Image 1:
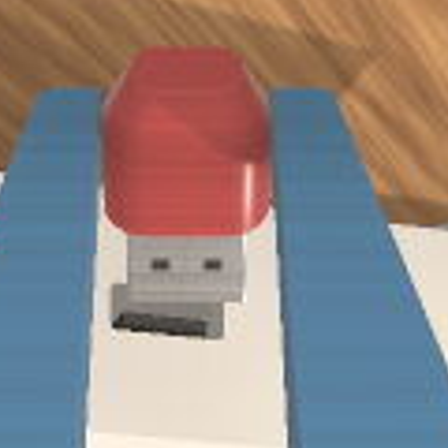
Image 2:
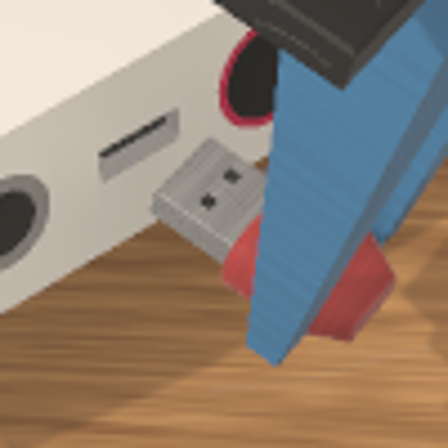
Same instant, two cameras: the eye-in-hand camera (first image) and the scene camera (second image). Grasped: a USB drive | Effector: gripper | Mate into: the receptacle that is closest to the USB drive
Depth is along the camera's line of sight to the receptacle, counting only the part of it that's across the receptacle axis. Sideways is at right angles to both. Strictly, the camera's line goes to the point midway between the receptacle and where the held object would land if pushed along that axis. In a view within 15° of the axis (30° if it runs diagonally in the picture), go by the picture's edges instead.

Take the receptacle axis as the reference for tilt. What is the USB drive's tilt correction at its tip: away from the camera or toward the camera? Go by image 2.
The tip needs 26° away from the camera.
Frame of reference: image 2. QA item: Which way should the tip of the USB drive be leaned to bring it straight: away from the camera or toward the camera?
The tip should be leaned 26° away from the camera.
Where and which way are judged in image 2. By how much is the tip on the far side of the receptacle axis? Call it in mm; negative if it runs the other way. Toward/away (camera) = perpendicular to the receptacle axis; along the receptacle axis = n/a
0.1
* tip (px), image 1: x=186, y=286
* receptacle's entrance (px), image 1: x=167, y=311
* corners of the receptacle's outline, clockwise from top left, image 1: x=111, y=281, x=223, y=294, x=224, y=341, x=109, y=329
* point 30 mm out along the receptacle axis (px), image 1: x=262, y=198
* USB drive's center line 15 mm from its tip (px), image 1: x=186, y=181
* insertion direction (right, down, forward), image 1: [-0.30, 0.54, 0.78]
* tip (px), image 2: x=179, y=173
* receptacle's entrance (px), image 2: x=139, y=145
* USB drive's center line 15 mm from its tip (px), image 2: x=276, y=242
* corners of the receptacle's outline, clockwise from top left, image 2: x=97, y=153, x=177, y=106, x=181, y=137, x=101, y=184
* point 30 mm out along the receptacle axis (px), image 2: x=292, y=265
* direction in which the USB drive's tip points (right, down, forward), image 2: [-0.81, -0.55, 0.21]
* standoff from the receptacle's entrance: 7.6 mm
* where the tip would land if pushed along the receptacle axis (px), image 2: x=141, y=143
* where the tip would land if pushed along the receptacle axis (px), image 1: x=165, y=312
